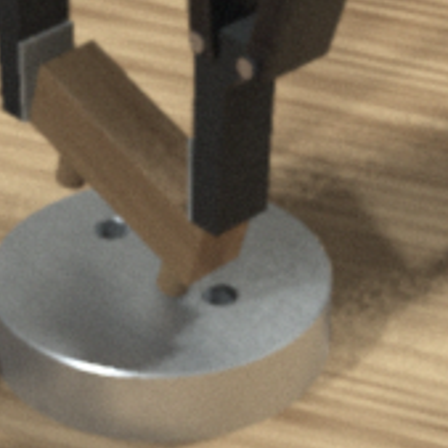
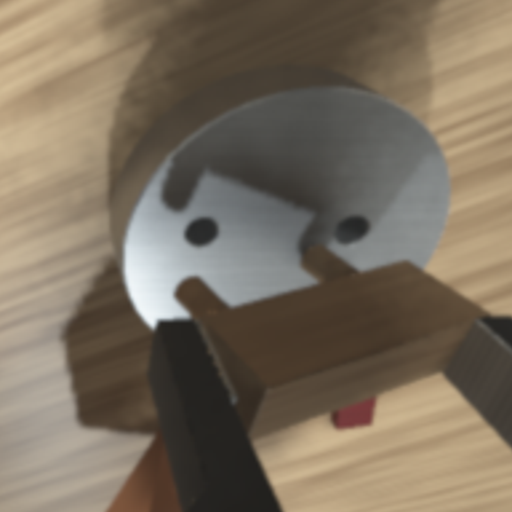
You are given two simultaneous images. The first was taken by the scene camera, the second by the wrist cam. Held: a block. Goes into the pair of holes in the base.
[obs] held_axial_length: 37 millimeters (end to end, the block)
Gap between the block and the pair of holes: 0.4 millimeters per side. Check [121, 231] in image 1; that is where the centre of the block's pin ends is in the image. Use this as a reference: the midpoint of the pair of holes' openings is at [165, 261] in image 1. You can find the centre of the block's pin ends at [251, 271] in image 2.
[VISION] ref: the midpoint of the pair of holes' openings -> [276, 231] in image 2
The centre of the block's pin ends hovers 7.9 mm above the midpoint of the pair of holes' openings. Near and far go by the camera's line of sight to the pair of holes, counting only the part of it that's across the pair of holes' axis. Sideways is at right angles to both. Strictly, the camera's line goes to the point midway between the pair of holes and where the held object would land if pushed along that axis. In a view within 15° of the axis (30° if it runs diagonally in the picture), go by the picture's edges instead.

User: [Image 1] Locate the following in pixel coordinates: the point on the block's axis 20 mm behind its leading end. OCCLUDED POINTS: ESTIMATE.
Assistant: [134, 178]
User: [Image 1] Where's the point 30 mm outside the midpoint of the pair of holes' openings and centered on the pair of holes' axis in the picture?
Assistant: [164, 157]
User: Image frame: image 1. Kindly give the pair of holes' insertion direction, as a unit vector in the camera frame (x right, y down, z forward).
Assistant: [0.01, 0.79, 0.61]
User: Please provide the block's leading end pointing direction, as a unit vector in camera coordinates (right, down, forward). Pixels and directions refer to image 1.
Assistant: [-0.16, 0.57, 0.81]
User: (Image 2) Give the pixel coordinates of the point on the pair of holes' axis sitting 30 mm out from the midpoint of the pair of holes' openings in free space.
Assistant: [336, 303]
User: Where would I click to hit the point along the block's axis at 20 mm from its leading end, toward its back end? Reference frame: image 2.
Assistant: [311, 323]
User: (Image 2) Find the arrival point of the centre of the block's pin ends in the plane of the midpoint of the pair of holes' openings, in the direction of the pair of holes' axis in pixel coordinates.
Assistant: [239, 253]
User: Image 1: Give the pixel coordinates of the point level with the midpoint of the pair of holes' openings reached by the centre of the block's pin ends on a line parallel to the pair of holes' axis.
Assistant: [121, 258]
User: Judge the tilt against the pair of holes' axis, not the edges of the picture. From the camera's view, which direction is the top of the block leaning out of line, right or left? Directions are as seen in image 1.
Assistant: Right
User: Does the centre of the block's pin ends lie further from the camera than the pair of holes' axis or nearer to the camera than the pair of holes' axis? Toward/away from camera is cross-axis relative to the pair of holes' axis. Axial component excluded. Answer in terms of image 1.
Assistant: further
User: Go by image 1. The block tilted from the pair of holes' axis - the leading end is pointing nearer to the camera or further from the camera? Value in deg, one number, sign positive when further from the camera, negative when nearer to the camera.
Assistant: 17
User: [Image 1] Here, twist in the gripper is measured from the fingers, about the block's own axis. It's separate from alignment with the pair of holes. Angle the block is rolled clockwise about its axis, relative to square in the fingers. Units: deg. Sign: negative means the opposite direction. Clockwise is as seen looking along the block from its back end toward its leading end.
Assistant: 1
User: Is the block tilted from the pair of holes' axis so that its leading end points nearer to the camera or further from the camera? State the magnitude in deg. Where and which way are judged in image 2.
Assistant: 16° nearer
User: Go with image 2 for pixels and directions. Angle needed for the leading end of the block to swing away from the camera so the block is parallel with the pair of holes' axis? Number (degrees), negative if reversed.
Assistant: 16
